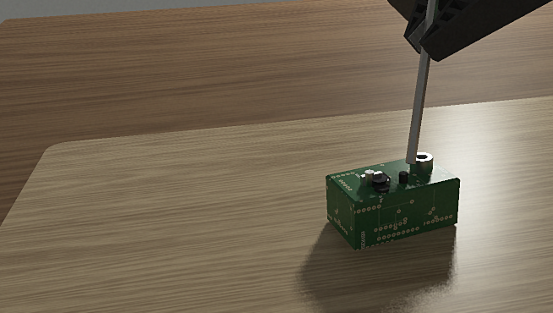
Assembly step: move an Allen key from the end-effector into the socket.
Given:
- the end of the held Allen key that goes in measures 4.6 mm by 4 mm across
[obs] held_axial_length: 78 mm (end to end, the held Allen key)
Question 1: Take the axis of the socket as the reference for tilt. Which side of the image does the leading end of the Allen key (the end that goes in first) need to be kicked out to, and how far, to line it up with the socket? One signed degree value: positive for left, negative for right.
-6°
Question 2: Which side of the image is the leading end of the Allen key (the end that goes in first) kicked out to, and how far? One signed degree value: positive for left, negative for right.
6°
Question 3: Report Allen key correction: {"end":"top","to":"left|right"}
{"end":"top","to":"left"}
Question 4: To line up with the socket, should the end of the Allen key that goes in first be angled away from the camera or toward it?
away
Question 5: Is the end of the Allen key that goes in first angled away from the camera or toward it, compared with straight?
toward
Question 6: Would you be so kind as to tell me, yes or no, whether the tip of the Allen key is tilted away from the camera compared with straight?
No
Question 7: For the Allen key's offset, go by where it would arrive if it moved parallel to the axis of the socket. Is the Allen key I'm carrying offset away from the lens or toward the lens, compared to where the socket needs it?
It's offset toward the lens.
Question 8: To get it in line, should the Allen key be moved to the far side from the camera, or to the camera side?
To the far side from the camera, 10.1 mm.
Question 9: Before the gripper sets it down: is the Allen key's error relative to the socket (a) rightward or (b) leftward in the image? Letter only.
b
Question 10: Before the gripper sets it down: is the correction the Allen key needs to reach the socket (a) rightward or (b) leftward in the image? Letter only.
a
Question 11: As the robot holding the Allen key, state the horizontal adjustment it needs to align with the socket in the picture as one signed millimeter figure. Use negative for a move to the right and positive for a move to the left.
-5.0 mm
